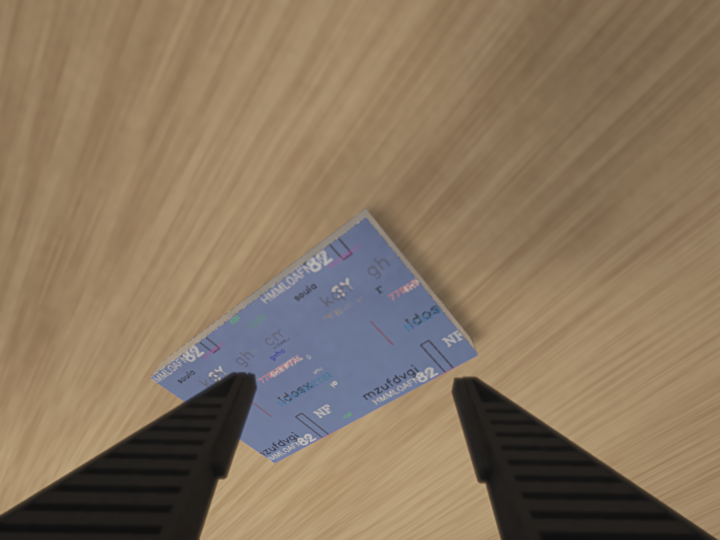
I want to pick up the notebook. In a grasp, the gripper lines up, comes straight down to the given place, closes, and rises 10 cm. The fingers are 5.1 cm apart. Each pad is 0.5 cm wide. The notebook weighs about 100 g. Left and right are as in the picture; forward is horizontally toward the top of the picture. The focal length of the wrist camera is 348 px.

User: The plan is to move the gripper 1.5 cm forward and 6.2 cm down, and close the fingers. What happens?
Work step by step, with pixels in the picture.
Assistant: Open fingertips: (292, 234) and (420, 237)
Their height above the table: 0.6 cm
Way in: clear.
The fingers overlap it by 0.5 cm from their tips.
They only catch its edge, so the first finger pushes it aside.
Answer: A finger catches its edge, and pushes it aside.

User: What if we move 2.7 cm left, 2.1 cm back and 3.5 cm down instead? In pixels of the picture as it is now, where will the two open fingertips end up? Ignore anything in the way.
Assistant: (217, 351) and (352, 354)

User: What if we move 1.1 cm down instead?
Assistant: (267, 350) and (443, 353)
